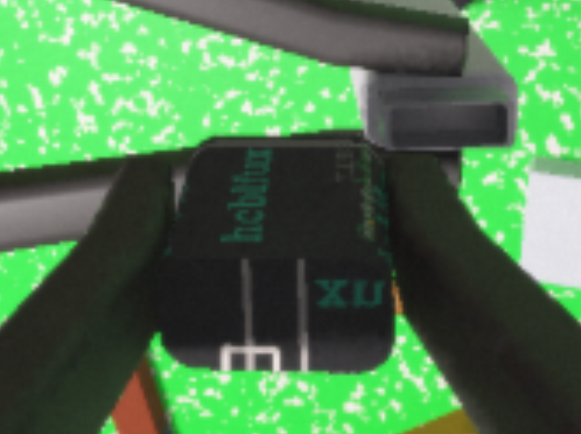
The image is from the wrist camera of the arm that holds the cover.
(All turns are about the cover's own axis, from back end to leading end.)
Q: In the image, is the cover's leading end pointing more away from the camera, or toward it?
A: away
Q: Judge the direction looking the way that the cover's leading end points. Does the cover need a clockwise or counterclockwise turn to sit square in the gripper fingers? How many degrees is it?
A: clockwise, 0.3°
